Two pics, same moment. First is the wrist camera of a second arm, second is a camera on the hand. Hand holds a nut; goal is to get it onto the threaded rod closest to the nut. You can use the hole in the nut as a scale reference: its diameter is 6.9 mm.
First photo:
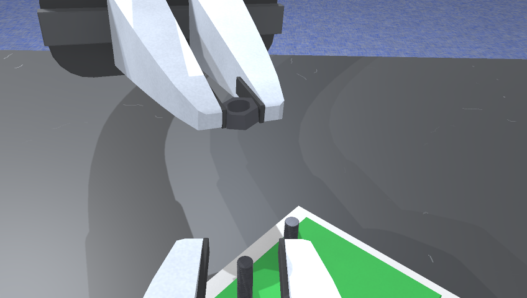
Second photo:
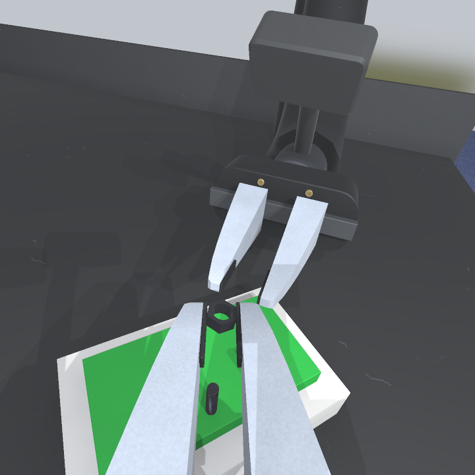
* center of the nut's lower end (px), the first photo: [240, 121]
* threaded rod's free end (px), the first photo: [245, 261]
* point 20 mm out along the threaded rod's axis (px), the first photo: [245, 221]
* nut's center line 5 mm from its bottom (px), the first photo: [238, 106]
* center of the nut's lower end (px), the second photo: [220, 321]
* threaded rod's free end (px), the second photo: [212, 388]
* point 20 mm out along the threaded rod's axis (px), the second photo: [214, 365]
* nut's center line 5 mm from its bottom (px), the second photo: [222, 311]
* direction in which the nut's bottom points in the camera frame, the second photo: [-0.18, 0.79, 0.58]
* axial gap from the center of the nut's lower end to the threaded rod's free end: 56.4 mm
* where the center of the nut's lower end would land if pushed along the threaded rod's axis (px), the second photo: [213, 396]
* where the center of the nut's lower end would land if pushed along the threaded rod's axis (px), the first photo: [240, 254]

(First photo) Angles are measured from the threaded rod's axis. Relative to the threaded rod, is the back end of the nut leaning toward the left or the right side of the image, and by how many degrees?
Toward the left side, 5 degrees

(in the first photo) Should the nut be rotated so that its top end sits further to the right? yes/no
yes

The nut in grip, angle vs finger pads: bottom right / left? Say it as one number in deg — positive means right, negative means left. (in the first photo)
8

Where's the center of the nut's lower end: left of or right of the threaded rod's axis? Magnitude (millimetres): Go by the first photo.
left, 1.6 mm

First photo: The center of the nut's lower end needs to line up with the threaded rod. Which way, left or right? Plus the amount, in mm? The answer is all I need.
right, 1.6 mm

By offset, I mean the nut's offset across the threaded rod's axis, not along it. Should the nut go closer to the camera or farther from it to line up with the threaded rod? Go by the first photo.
Closer

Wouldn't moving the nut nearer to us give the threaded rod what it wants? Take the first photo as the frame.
Yes
